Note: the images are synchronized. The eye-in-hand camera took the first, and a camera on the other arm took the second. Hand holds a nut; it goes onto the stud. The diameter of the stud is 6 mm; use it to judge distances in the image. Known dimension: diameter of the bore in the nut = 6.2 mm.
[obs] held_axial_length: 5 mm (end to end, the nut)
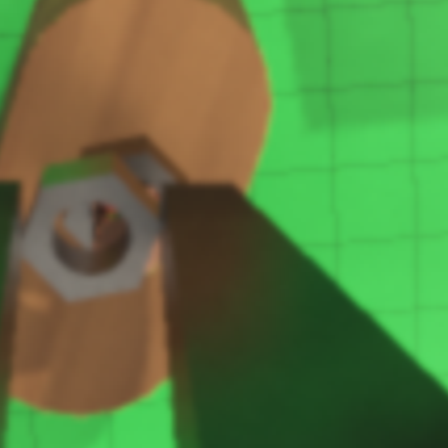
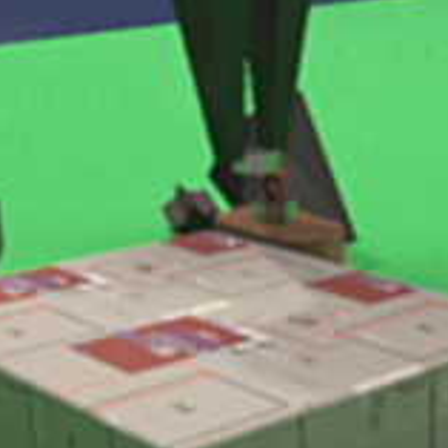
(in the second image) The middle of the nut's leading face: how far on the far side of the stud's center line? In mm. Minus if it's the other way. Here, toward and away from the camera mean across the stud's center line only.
0
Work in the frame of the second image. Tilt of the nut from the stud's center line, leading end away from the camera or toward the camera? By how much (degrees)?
0°
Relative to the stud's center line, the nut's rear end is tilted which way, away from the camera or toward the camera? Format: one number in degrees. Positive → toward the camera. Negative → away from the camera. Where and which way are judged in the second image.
0
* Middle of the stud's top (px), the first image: (129, 247)
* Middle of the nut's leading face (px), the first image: (90, 213)
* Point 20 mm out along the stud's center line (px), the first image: (134, 361)
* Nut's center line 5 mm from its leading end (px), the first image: (90, 238)
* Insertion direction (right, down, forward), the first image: [0.00, -0.37, 0.93]
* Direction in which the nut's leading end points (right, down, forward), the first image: [0.00, -0.37, 0.93]
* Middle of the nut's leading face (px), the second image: (256, 171)
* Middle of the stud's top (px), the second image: (273, 170)
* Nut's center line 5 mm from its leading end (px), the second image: (255, 151)
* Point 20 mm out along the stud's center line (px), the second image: (270, 91)
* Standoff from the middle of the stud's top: 0 mm
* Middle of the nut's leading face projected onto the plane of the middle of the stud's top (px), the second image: (256, 171)
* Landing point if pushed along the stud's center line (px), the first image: (90, 212)
